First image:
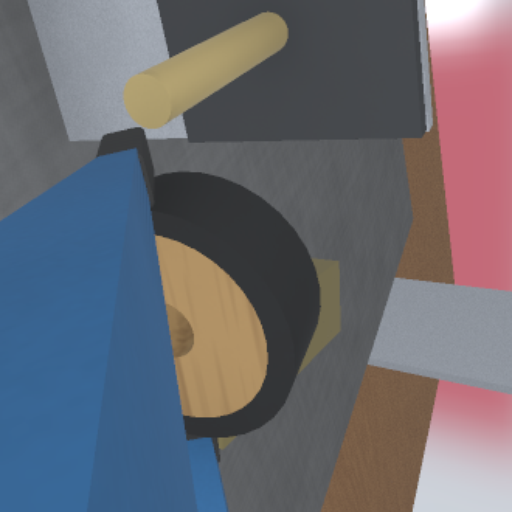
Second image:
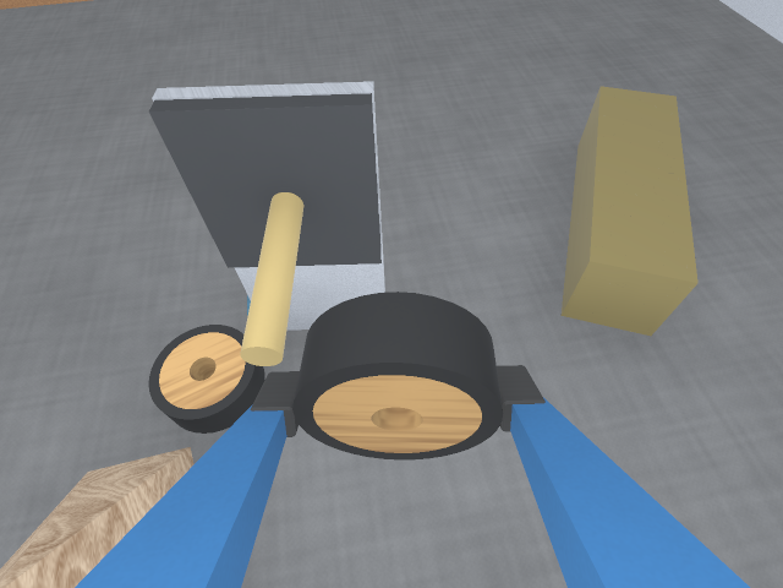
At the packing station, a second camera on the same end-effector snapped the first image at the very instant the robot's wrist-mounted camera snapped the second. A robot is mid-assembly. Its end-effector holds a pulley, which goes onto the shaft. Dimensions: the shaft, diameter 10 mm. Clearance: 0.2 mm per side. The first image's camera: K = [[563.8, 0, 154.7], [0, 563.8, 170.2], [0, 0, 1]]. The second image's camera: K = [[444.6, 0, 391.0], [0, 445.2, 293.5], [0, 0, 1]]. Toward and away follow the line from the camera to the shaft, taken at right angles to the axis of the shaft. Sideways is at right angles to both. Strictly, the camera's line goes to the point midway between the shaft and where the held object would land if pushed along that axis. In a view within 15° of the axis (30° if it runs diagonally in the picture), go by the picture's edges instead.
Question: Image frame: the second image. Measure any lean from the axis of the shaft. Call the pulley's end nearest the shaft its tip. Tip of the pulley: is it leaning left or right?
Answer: Right.
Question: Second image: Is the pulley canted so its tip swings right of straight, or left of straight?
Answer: Right
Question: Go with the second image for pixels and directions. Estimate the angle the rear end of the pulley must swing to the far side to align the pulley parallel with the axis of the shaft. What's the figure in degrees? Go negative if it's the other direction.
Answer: +5
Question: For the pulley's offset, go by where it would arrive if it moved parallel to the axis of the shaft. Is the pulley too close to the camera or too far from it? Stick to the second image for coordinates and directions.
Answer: Too close
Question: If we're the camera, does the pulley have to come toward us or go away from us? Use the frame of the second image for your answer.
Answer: away from us
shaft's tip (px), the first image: [146, 101]
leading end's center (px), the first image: [205, 276]
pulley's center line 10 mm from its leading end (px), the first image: [182, 306]
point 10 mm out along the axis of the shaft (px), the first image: [111, 121]
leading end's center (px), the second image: [398, 351]
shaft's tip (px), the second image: [261, 356]
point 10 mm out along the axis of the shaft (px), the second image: [254, 396]
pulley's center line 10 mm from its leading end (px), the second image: [397, 390]
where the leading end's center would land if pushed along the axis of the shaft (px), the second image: [398, 341]
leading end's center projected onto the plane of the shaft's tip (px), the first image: [211, 269]
